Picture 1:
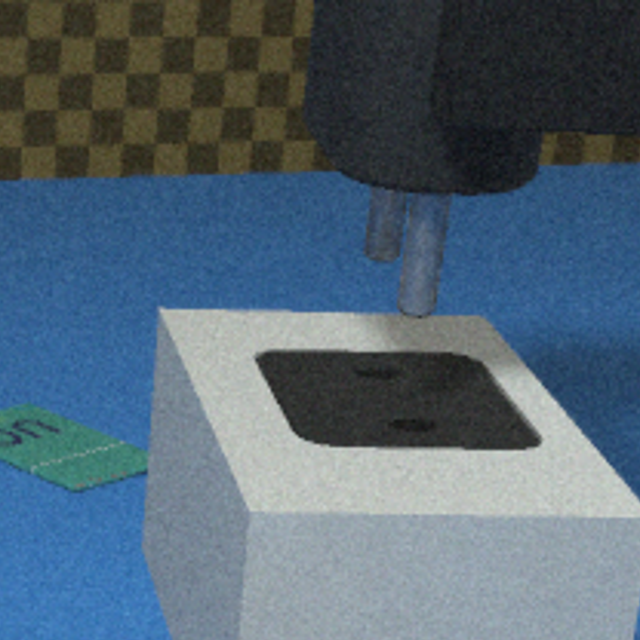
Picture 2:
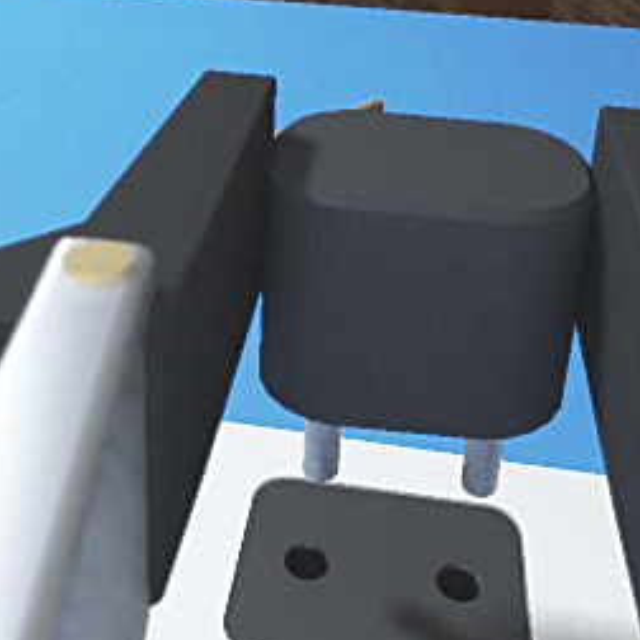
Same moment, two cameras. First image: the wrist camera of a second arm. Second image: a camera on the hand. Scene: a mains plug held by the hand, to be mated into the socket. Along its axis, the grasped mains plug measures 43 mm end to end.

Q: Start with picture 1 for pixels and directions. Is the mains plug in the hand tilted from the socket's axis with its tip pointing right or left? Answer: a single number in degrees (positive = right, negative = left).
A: -1
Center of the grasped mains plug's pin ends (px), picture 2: [399, 480]
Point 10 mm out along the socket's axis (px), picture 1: [402, 315]
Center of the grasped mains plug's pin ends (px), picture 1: [397, 284]
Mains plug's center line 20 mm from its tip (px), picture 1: [420, 114]
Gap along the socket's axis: 13.7 mm
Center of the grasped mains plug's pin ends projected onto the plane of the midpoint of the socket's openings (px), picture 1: [384, 396]
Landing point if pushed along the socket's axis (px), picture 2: [384, 565]
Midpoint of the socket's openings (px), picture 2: [383, 572]
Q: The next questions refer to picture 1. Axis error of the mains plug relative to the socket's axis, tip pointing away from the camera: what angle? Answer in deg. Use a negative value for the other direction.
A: 3
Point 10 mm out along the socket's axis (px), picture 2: [394, 510]
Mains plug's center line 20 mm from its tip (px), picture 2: [413, 340]
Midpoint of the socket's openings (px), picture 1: [393, 396]
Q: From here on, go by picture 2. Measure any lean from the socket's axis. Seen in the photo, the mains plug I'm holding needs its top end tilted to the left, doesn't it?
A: No
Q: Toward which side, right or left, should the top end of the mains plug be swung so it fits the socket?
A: right
